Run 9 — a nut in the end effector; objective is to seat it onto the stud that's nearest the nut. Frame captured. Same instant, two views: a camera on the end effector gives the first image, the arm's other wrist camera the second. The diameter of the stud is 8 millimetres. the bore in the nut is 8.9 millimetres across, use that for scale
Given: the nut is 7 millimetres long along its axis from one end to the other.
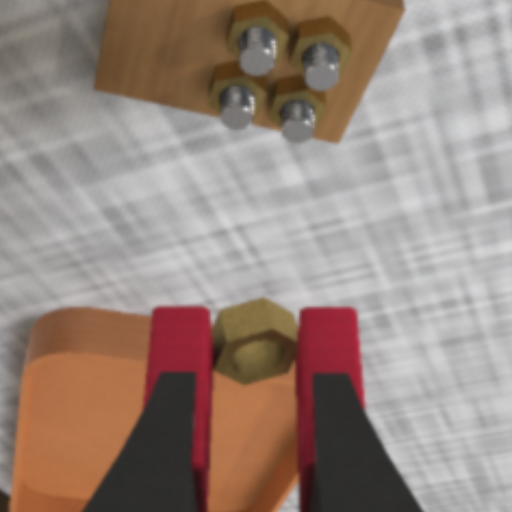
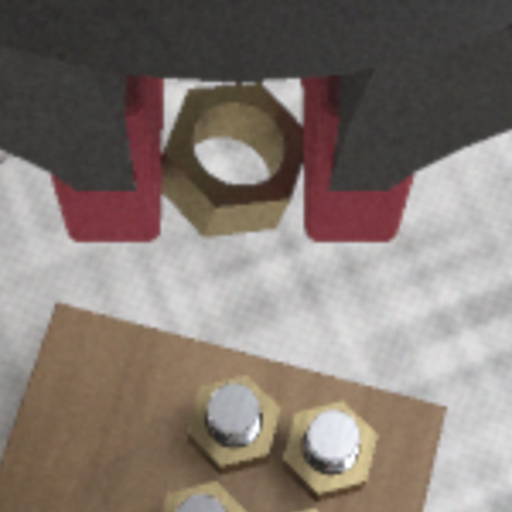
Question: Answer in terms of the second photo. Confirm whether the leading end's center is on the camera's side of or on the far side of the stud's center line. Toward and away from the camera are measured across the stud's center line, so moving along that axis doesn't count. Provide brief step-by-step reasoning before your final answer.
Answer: The second photo: leading end at (225, 176), stud at (233, 407)
The first photo: leading end at (250, 325), stud at (256, 62)
Let g be the gap along the axis, d the offset away from the second photo's camera, and s the offset to the right in the second photo
s ≈ -0.8 mm
In the second photo it looks 22.7 mm out along the axis: 0.26 g + 0.96 d + 0.01 s = 22.7
In the first photo it looks 42.1 mm out along the axis: 0.61 g - 0.79 d = 42.1
Solving: g = 73.8 mm, d = 3.7 mm
So: Far side
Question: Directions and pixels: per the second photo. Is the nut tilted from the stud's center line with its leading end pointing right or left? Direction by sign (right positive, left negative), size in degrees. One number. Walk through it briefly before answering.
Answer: Leading end at (225, 176)
10 mm back along its center line: (246, 126)
If it were straight, that would be at (224, 131)
The difference has a component of 21.1 px right
At about 10.83 px/mm, that's 21.1 / 10.83 = 1.9 mm
Its rear end leans asin(1.9 / 10) = 11° that way, so its leading end points left
So: -11
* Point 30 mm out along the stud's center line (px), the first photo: (256, 156)
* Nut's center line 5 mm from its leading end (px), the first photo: (256, 349)
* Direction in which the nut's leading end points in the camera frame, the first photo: [-0.20, -0.72, 0.67]
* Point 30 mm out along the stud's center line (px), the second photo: (233, 345)
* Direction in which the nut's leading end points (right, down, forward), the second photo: [-0.20, 0.41, 0.89]
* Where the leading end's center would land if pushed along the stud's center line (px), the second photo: (228, 384)
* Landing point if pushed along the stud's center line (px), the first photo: (253, 49)
